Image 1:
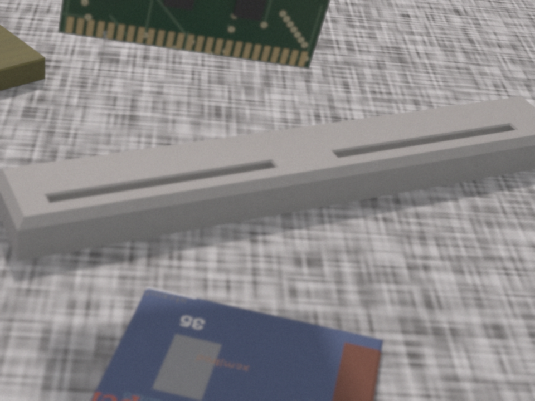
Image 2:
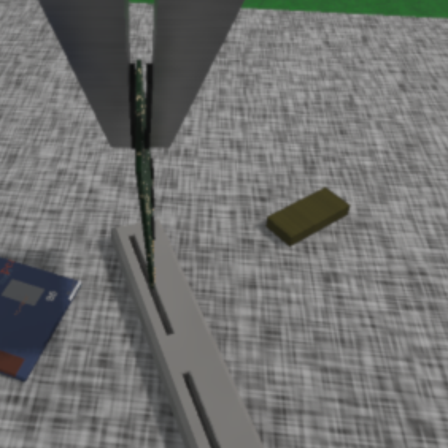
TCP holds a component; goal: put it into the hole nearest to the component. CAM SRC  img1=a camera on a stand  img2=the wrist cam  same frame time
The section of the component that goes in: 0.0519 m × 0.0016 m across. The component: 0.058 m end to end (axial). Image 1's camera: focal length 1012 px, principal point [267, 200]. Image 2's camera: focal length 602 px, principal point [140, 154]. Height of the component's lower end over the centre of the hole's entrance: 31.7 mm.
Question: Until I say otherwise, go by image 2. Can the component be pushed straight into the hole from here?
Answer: No. Swing the component's upper end 5° right and 7° to the far side, pivoting on its bottom. Twist it 17° counterclockwise, as seen from its upper end. Shift the component 2 mm to the far side. Then push it straight in.
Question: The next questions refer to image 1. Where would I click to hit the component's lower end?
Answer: [187, 49]
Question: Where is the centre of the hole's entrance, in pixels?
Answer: [166, 179]
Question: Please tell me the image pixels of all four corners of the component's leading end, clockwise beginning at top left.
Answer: [61, 29], [304, 64], [305, 68], [61, 33]
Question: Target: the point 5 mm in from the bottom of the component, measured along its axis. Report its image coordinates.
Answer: [191, 28]
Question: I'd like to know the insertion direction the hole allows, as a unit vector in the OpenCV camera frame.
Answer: [-0.12, 0.82, 0.56]
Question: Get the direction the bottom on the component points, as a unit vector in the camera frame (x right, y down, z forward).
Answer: [-0.24, 0.76, 0.60]
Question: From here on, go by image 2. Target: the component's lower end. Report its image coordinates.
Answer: [151, 228]
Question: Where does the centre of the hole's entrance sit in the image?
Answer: [149, 280]
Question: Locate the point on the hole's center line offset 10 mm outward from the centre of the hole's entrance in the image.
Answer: [149, 263]
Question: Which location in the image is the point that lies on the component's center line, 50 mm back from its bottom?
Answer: [140, 128]
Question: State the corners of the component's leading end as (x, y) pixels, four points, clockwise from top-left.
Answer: [148, 178], [152, 178], [154, 287], [150, 287]
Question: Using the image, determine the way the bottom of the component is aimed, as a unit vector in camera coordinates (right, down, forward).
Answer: [0.08, 0.71, 0.70]
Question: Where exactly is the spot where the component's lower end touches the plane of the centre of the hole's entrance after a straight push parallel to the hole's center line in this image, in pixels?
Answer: [150, 284]
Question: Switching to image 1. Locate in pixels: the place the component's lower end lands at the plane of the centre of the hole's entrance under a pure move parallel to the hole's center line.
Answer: [176, 179]
